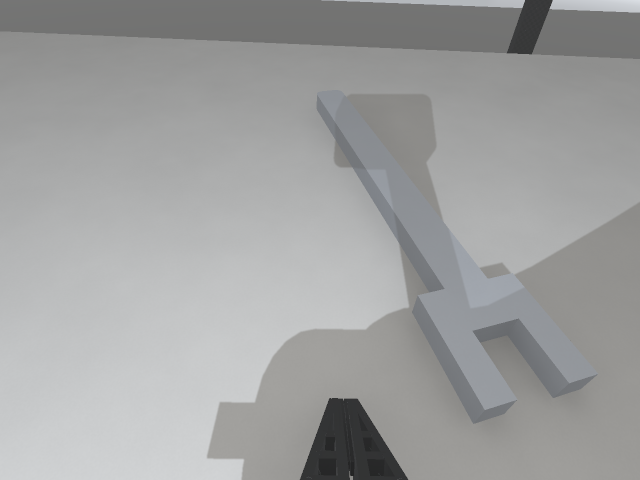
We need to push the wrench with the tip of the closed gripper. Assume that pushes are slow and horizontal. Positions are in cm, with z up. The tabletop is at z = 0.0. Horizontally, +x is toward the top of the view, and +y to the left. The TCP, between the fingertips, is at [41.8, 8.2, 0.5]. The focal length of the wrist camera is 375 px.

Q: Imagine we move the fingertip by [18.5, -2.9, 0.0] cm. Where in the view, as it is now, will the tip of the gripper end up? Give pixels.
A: [372, 135]

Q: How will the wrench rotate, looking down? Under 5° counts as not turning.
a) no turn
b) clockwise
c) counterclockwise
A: b
